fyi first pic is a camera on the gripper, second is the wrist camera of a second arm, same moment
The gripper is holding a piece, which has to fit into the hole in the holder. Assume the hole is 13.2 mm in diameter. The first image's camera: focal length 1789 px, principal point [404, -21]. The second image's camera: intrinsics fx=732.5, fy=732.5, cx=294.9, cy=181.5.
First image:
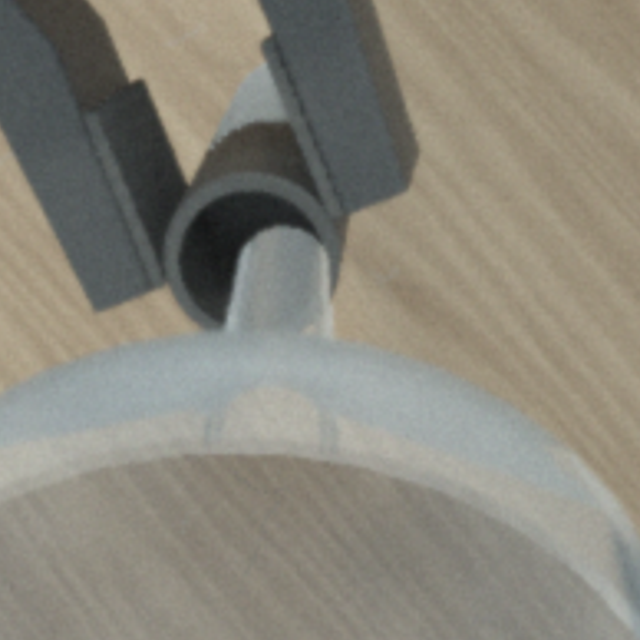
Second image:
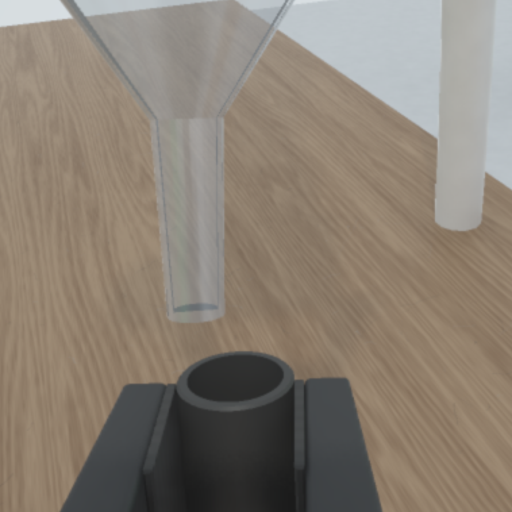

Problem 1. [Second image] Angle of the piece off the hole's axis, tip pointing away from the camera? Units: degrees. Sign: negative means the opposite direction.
-8
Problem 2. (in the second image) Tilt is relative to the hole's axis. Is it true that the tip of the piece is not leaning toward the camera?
No
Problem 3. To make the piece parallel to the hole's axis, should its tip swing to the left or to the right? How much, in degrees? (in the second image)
1° right
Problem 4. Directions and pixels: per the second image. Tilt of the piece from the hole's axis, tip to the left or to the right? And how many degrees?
1° left
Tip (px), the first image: [283, 268]
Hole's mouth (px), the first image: [251, 261]
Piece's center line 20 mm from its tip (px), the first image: [274, 392]
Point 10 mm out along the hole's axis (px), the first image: [238, 299]
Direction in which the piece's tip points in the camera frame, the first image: [-0.03, -0.30, 0.95]
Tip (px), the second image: [196, 315]
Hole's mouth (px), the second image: [235, 376]
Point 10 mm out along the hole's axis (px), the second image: [231, 308]
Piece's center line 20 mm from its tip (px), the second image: [188, 163]
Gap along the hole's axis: 9.7 mm
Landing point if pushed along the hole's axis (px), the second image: [201, 381]
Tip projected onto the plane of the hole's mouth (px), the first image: [293, 232]
